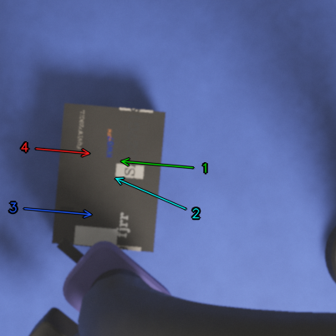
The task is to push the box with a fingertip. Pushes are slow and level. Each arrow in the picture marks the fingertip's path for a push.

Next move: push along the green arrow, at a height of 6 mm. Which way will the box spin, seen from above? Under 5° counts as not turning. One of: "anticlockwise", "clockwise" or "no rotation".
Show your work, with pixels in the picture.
The push goes from (193, 167) to (121, 161).
In the picture, it goes mostly left.
The center of mass is at (108, 178).
The push's line passes above the center of mass.
Pushing left, above the center of mass, turns it counterclockwise.
Answer: anticlockwise
